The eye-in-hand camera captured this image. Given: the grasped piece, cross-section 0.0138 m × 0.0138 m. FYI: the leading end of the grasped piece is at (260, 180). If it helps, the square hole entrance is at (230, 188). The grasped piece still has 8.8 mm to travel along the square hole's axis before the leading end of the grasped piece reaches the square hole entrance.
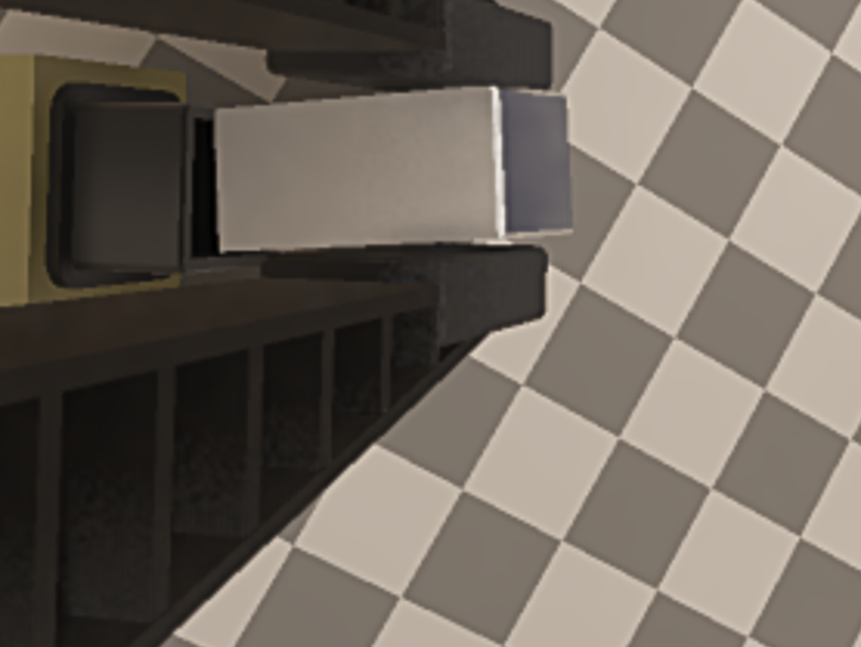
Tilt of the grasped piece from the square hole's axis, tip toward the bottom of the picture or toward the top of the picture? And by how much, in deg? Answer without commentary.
down, 4°

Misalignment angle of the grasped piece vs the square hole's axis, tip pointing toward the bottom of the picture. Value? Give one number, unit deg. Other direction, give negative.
+4

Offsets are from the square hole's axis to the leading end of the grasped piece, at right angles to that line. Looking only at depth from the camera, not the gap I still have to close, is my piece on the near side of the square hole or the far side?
It's on the near side.

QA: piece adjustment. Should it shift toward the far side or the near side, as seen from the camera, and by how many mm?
Far side, 9 mm

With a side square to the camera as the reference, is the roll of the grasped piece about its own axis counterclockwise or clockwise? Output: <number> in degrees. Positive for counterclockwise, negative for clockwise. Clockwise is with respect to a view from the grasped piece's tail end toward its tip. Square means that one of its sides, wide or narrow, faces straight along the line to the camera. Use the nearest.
-2

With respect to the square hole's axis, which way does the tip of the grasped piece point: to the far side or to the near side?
far side

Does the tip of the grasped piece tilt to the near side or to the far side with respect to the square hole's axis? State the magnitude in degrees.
far side, 10°
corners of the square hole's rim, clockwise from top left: (194, 117), (267, 123), (263, 252), (189, 259)
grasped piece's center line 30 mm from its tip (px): (520, 163)
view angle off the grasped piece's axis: 51°
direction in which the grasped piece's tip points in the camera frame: [-0.93, 0.06, 0.37]
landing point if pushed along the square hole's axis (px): (182, 178)
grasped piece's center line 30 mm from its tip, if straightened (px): (542, 187)
